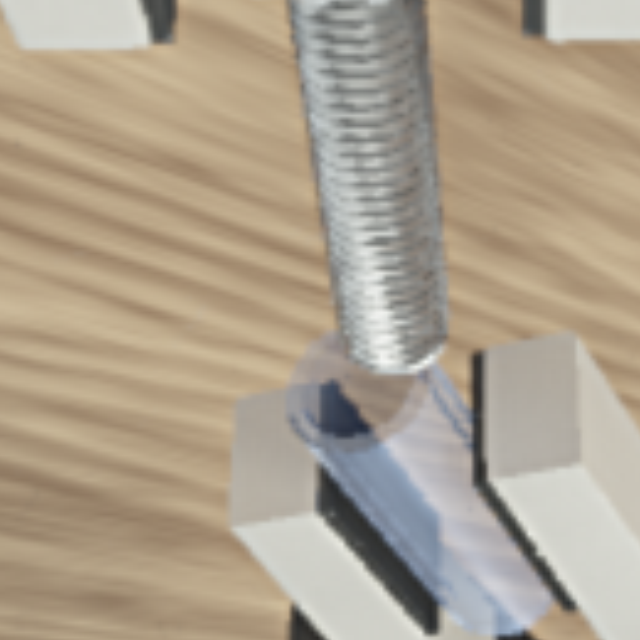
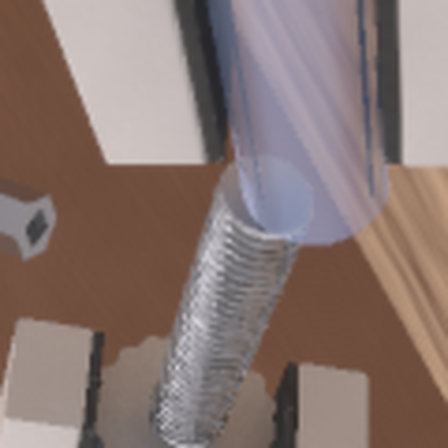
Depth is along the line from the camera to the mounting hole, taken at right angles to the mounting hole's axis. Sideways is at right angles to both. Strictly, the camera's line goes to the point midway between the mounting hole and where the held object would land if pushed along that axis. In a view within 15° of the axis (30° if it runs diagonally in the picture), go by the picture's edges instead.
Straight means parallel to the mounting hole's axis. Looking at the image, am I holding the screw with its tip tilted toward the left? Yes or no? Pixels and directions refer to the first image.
Yes

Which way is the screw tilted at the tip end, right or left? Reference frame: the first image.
Left

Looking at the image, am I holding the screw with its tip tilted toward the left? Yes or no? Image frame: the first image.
Yes

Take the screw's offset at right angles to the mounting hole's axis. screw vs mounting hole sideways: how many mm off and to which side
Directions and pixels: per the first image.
5 mm, right
